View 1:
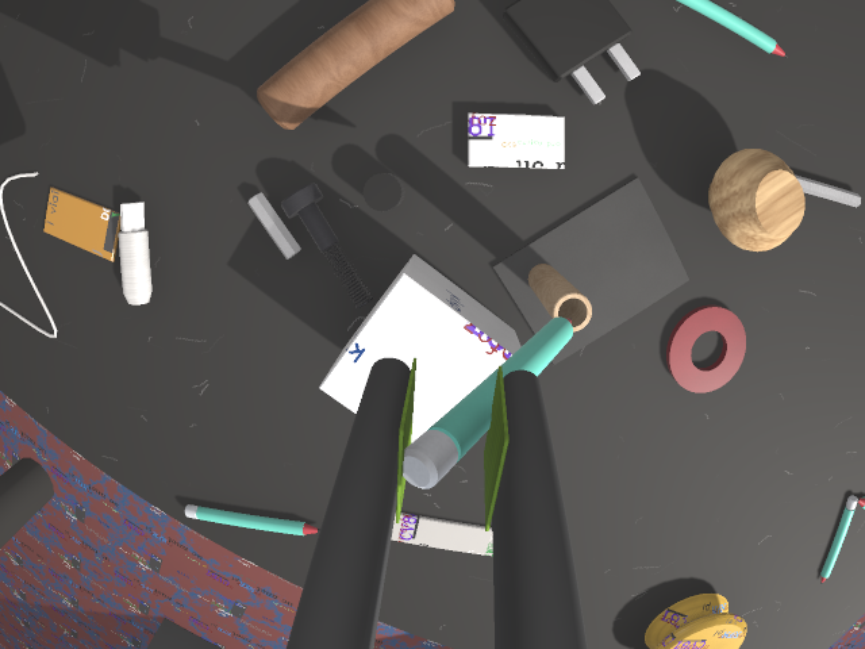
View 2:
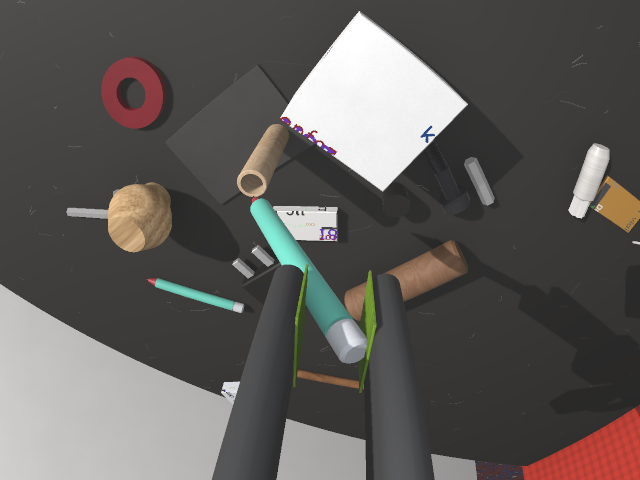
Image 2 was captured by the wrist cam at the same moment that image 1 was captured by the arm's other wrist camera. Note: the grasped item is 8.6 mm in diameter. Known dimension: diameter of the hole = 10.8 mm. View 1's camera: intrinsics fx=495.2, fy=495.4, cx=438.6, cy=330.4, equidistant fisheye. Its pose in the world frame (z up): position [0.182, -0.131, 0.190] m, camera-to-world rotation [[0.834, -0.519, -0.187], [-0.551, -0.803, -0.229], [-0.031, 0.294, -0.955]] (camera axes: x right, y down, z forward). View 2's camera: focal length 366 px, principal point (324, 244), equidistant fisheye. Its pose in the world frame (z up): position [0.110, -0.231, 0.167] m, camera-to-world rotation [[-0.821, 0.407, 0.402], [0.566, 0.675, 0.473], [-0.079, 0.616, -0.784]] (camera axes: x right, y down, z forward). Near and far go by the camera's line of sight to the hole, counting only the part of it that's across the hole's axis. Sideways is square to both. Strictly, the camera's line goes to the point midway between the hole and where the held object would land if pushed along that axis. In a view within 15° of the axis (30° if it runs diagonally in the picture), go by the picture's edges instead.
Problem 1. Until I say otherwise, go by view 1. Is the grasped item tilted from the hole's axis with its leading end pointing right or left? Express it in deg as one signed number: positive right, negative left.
29
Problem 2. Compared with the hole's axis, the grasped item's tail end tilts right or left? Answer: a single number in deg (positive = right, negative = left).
-29
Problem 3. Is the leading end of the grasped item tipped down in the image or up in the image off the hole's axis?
up
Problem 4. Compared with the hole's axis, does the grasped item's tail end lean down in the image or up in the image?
down
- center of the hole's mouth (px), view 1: (572, 312)
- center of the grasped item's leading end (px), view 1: (570, 319)
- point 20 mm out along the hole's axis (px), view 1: (586, 329)
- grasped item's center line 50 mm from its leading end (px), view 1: (512, 378)
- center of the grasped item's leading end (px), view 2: (253, 197)
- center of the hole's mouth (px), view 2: (251, 184)
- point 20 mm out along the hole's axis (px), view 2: (240, 207)
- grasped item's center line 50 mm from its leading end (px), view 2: (292, 258)
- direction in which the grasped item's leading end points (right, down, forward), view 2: [-0.42, -0.50, 0.76]
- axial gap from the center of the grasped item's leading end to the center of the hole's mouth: 10.6 mm
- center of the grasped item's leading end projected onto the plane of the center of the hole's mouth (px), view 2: (258, 185)
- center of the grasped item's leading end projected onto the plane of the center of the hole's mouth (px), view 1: (563, 311)
